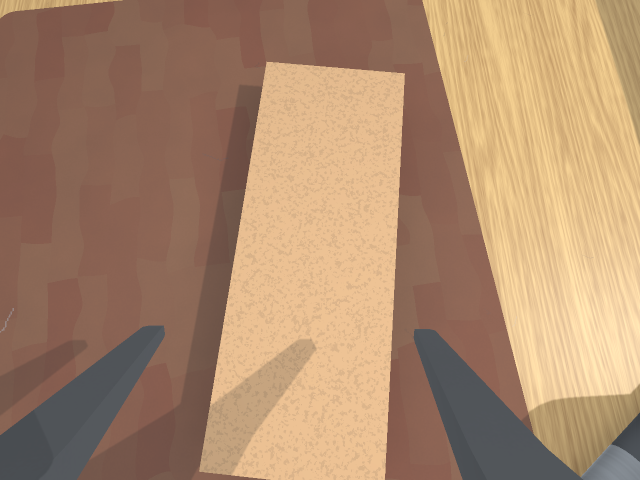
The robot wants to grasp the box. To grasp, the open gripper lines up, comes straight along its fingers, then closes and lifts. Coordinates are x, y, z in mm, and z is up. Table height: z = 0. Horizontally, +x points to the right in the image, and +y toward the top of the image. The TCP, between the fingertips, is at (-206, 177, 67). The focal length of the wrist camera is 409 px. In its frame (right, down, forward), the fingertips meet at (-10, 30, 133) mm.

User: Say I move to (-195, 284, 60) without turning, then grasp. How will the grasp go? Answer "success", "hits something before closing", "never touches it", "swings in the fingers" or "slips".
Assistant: never touches it
